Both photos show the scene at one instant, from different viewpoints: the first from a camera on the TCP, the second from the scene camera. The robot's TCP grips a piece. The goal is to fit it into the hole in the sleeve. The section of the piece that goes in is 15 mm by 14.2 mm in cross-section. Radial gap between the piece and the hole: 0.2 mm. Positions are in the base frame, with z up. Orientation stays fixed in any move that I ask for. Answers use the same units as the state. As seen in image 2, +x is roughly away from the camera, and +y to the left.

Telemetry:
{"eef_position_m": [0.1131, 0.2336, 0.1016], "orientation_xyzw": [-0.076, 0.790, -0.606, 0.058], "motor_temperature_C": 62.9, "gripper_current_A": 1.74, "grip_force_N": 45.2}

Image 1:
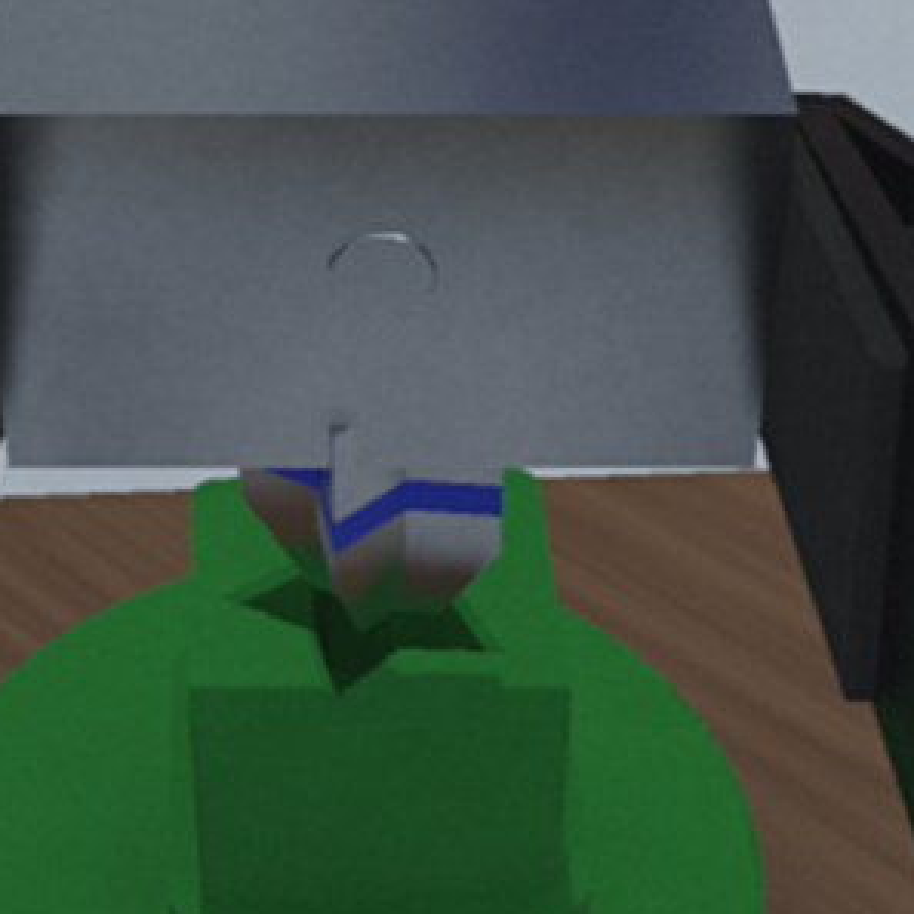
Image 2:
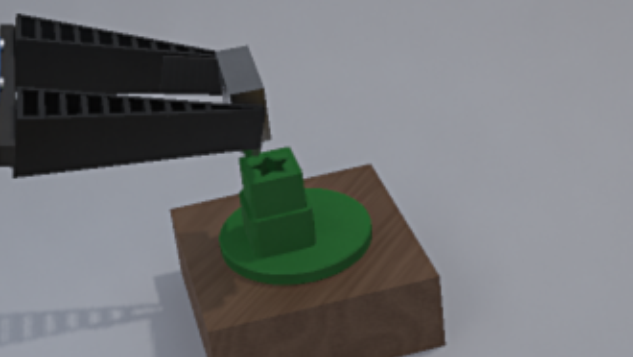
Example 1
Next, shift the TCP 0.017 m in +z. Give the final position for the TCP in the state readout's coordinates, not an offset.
[0.1131, 0.2336, 0.1186]
